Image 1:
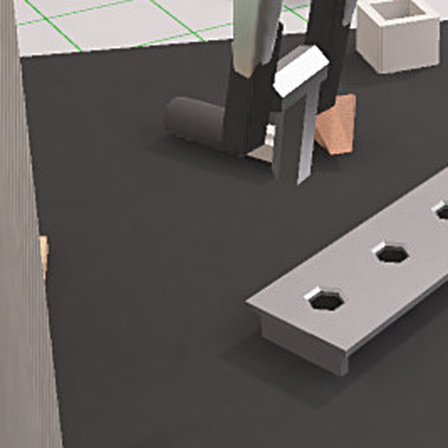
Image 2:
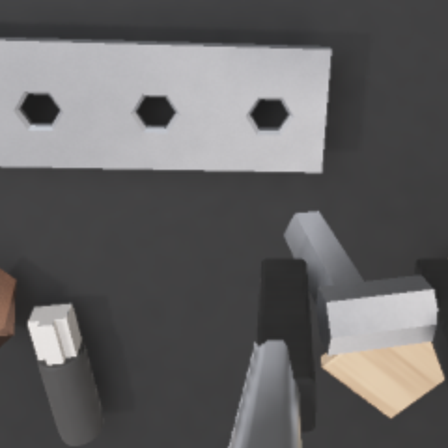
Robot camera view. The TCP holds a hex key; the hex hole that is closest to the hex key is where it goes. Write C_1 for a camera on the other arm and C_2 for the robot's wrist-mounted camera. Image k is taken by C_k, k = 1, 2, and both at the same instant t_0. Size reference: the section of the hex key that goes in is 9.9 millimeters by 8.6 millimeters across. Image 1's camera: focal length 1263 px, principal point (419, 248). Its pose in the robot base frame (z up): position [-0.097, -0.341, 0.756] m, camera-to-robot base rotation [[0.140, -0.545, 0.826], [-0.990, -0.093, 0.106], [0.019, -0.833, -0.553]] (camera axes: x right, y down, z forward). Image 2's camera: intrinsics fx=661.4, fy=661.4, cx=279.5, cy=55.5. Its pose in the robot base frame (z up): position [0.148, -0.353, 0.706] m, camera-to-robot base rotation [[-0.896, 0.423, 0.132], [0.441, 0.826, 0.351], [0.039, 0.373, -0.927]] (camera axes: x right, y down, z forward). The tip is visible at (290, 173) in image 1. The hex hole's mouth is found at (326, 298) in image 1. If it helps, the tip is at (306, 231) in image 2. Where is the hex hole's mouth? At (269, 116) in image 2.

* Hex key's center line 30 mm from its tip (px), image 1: (298, 85)
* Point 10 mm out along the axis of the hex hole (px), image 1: (325, 268)
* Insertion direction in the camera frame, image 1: [-0.02, 0.83, 0.55]
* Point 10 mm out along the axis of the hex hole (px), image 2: (270, 135)
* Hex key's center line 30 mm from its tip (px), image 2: (346, 303)
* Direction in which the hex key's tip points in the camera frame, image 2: [-0.18, -0.13, 0.98]
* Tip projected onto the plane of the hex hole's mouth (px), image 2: (294, 134)
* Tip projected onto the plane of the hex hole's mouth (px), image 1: (296, 303)

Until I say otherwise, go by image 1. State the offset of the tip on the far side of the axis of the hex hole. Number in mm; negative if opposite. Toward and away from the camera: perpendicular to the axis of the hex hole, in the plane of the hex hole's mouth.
-2

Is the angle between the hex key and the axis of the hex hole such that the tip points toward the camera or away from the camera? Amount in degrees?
Away, 15.3°

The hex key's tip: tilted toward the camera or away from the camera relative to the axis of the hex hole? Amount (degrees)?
Away, 15.3°

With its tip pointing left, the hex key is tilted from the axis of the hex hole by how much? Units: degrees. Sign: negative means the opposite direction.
5.8

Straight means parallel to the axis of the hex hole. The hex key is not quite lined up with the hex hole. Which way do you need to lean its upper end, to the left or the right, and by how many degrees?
To the left, 5.8°

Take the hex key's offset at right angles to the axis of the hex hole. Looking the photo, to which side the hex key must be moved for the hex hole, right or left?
Right

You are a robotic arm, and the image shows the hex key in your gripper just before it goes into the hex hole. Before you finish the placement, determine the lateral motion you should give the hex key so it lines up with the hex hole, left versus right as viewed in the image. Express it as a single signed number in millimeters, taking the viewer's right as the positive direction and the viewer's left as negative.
+8 mm

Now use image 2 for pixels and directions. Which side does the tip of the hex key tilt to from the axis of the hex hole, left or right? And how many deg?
Left, 9.1°
